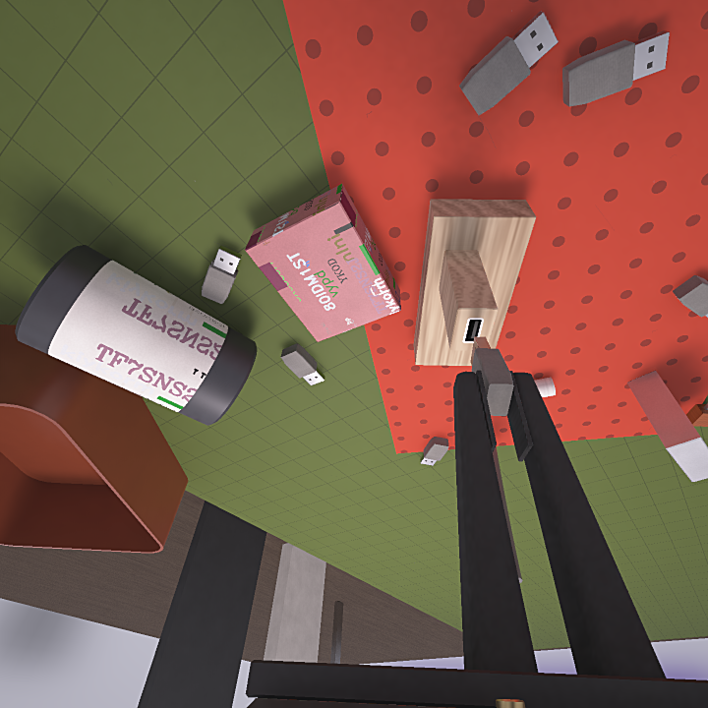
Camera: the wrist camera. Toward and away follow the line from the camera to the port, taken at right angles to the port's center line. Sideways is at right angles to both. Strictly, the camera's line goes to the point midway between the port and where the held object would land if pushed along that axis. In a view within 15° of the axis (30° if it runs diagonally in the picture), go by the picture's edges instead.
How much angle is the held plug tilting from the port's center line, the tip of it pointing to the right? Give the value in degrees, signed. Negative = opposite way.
-4

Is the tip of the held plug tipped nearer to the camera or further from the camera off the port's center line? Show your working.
If it were straight, the held plug would be seen about 45° from end-on
It's seen about 31° from end-on
Its rear end leans 45 - 31 = 14° nearer to the camera, so its tip points further from the camera
Answer: further
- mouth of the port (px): (473, 330)
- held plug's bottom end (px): (477, 349)
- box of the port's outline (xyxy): [464, 319, 482, 341]
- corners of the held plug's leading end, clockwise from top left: (474, 336), (485, 336), (481, 362), (470, 362)
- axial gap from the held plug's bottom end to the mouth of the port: 11.7 mm
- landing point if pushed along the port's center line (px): (473, 330)
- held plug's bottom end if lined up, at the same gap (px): (477, 349)
